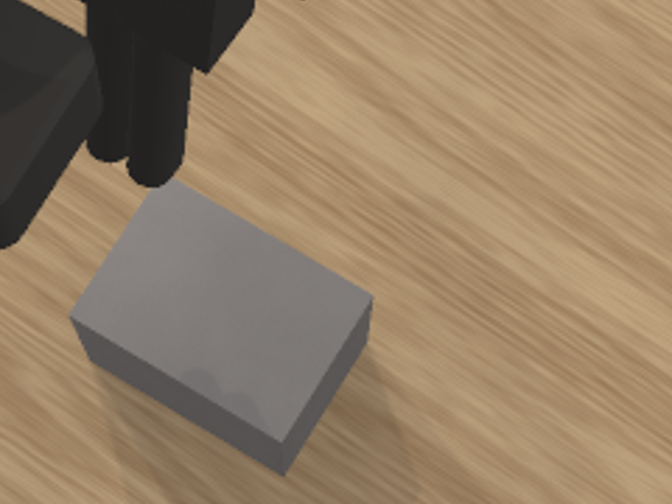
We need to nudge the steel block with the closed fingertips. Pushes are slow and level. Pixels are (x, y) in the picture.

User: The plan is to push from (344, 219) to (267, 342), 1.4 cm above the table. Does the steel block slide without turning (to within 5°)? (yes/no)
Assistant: no
